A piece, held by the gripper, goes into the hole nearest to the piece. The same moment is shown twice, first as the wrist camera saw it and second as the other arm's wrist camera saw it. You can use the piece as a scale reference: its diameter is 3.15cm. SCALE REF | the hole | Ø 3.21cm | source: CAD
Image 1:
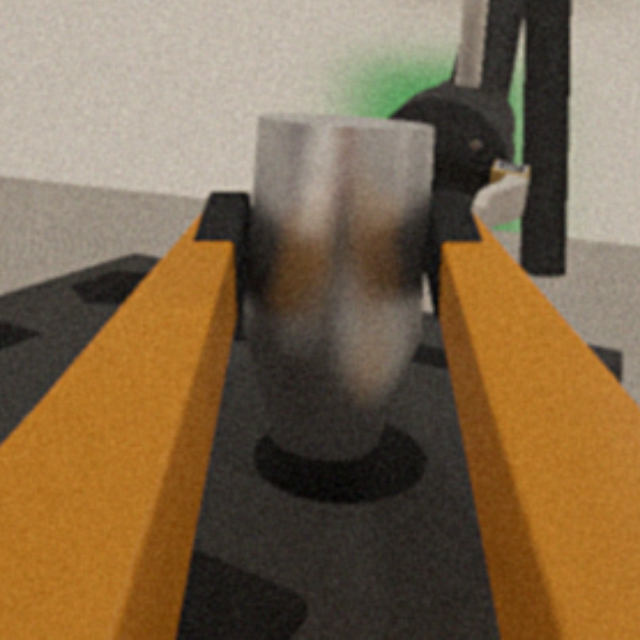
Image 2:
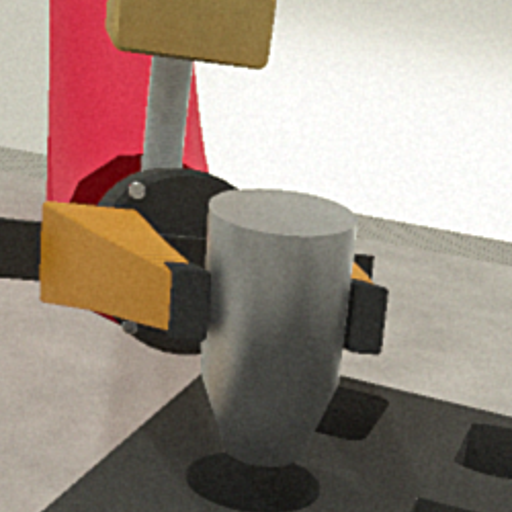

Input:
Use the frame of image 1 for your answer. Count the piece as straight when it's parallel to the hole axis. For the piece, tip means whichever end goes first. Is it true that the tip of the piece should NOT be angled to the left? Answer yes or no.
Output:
yes
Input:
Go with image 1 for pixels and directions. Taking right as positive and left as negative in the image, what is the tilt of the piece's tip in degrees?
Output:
-3°
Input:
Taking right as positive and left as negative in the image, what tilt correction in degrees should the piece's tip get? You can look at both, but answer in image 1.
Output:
3°
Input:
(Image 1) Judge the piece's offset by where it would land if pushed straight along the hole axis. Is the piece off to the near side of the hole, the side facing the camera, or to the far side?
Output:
near
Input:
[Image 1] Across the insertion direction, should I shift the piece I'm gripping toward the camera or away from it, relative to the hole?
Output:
I should shift it away from the camera.
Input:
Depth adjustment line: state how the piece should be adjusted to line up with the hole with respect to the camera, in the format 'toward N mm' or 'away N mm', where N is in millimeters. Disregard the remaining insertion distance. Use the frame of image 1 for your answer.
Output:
away 5.4 mm
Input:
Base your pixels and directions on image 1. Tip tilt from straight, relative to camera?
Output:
3° toward the camera.
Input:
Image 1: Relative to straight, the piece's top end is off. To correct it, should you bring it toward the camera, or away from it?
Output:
toward
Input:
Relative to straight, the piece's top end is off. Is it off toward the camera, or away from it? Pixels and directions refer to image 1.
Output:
away
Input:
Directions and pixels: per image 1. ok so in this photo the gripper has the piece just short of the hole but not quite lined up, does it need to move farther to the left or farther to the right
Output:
farther to the right
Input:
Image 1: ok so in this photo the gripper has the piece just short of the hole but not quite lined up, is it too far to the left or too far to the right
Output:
too far to the left
